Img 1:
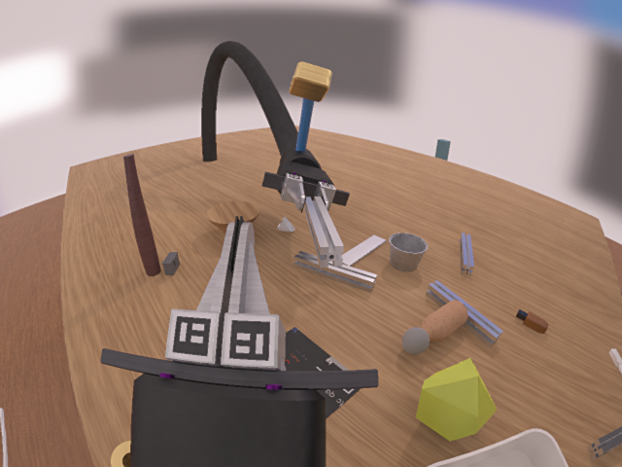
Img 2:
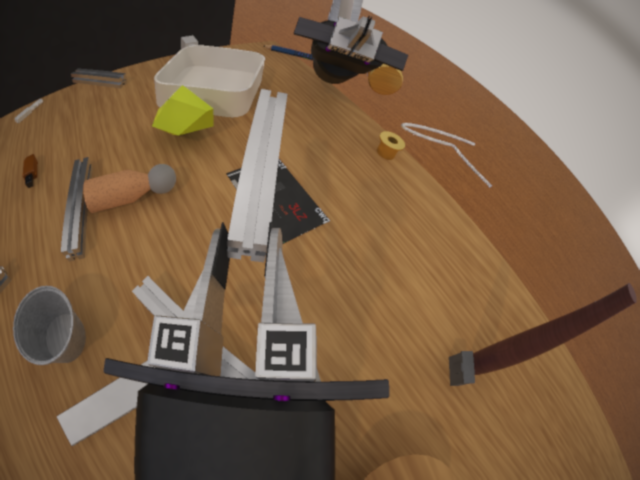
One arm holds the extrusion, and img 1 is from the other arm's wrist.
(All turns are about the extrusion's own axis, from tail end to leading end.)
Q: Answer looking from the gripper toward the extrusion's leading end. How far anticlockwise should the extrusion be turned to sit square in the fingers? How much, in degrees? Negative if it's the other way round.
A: 16
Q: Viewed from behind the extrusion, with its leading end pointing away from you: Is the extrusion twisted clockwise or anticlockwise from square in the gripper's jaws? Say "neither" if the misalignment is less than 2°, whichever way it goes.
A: clockwise
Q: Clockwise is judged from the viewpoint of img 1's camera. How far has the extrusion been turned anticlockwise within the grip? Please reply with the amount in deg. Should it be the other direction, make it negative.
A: 16
